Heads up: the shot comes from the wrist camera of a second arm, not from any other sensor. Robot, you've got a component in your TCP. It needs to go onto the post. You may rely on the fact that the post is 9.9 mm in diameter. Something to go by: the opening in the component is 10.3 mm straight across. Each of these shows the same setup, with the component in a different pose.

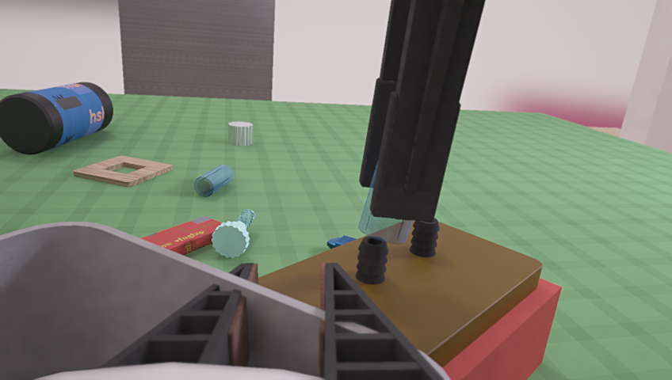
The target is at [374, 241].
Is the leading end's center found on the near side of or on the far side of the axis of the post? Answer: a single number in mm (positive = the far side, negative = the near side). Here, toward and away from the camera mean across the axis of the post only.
-4.9

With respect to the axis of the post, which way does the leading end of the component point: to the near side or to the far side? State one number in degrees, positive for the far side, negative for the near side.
-8
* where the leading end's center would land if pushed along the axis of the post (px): [379, 248]

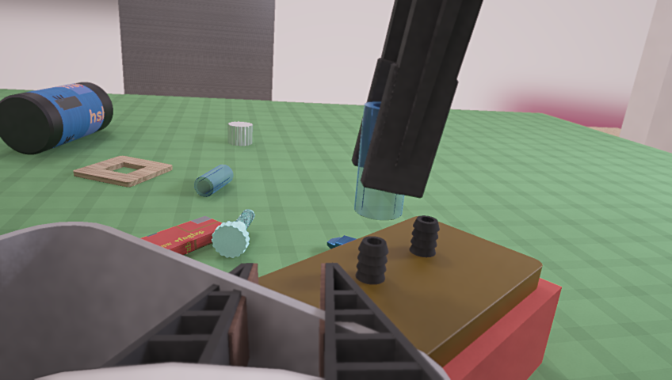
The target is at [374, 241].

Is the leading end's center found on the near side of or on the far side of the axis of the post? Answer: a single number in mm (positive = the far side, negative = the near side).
0.0

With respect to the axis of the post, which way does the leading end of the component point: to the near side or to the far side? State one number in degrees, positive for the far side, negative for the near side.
0
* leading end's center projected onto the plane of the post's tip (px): [374, 241]

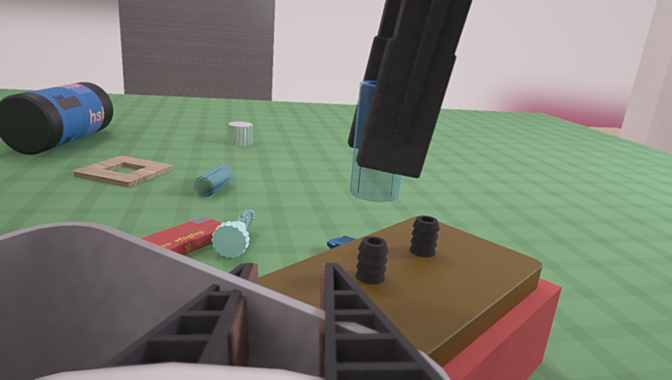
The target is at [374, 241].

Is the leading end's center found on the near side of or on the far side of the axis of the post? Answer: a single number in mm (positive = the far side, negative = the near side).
-1.7

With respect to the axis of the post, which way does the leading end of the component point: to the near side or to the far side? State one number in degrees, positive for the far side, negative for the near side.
0
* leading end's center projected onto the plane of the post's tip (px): [368, 242]

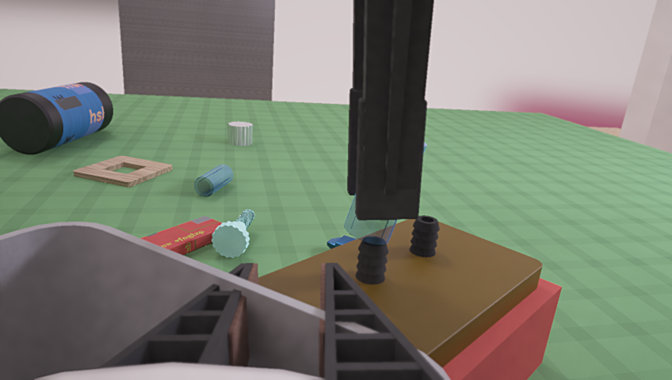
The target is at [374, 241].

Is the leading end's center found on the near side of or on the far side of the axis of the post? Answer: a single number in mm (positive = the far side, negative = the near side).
-0.7

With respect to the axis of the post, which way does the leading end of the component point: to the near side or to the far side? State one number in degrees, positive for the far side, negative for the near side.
-2
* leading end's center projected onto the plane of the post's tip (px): [365, 241]

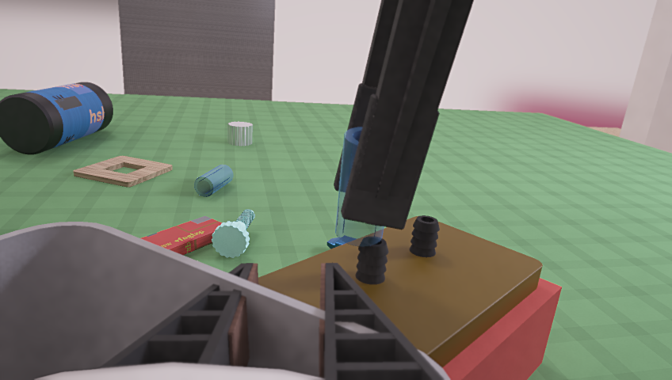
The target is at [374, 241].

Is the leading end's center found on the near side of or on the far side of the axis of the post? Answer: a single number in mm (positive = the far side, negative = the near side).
-1.2

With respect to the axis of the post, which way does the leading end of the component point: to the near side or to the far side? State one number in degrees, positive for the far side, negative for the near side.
10
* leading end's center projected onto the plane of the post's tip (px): [357, 240]

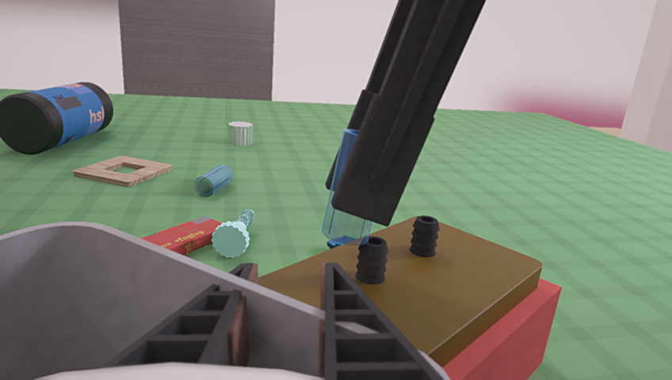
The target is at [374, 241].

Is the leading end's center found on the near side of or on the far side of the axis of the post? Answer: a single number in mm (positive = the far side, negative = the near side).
-1.3

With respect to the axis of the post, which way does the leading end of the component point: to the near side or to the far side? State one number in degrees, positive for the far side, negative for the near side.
-6
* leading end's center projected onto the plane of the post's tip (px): [344, 239]

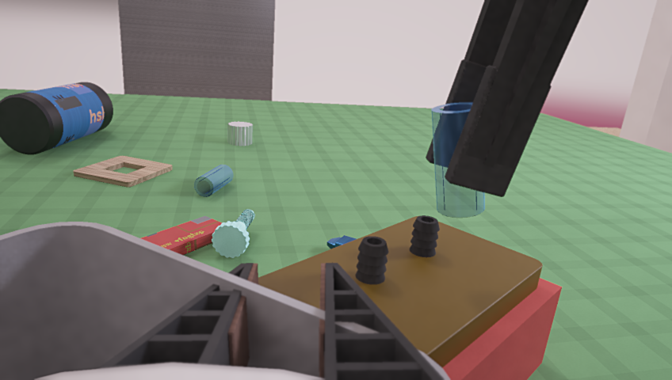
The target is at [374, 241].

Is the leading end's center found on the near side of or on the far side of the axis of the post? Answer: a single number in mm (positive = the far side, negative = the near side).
10.0

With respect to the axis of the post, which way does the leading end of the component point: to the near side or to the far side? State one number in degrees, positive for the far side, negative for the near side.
3
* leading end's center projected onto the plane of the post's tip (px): [454, 241]

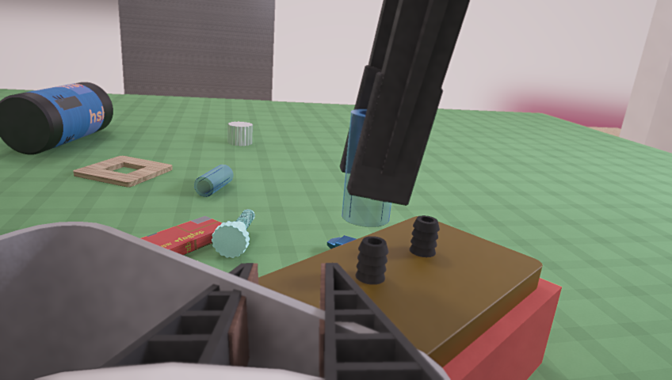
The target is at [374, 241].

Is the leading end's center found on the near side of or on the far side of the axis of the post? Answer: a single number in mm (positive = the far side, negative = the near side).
-0.6

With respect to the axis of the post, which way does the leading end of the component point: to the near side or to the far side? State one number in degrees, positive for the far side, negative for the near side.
-1
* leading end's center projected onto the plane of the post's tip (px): [362, 240]
